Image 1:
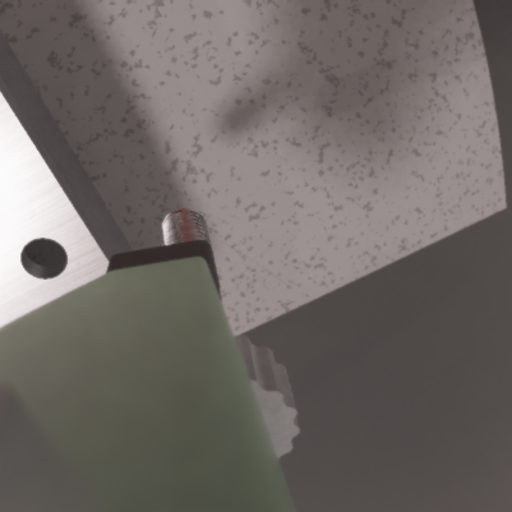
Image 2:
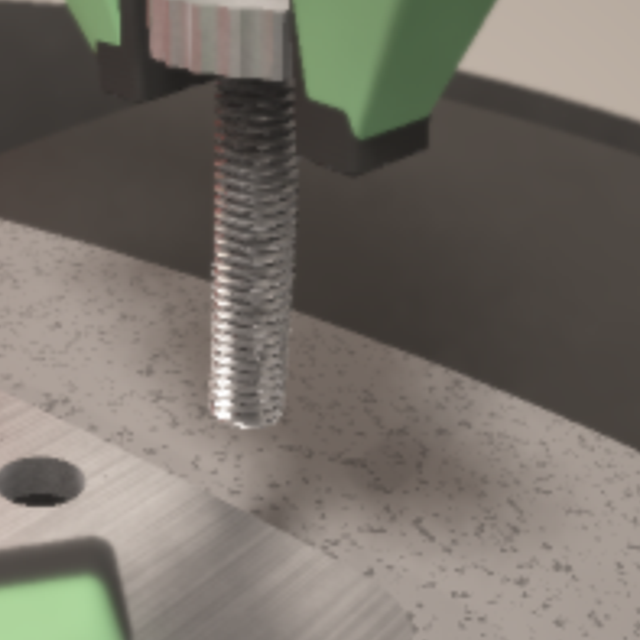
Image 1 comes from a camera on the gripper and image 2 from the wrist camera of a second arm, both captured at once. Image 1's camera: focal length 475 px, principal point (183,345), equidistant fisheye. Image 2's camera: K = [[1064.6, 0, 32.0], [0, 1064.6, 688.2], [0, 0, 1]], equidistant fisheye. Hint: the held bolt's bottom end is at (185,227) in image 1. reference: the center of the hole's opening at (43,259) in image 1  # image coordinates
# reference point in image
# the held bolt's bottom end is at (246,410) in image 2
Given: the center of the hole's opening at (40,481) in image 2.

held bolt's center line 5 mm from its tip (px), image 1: (186,236)
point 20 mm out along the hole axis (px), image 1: (33,303)
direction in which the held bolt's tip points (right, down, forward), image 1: [-0.04, -0.68, 0.73]
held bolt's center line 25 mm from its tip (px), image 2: (253,266)
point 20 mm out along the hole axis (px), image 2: (39,354)
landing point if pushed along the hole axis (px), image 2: (246,413)
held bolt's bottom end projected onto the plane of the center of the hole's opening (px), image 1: (185,226)
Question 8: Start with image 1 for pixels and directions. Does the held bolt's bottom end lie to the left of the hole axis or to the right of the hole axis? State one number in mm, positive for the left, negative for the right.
-37
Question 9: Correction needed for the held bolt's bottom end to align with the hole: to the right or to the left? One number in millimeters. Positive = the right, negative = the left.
-37
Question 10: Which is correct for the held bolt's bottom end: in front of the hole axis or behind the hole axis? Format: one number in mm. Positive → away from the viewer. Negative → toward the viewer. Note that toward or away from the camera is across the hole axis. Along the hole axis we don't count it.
-10
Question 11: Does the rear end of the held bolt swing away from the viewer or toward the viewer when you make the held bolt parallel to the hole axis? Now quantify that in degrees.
1° toward
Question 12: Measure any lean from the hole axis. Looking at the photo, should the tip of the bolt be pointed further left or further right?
It should be pointed further left.
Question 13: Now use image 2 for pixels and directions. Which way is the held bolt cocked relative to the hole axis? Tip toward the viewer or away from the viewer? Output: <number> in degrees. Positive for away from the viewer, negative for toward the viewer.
3
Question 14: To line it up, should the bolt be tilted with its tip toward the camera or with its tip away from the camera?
Tilt it 3° with its tip toward the camera.
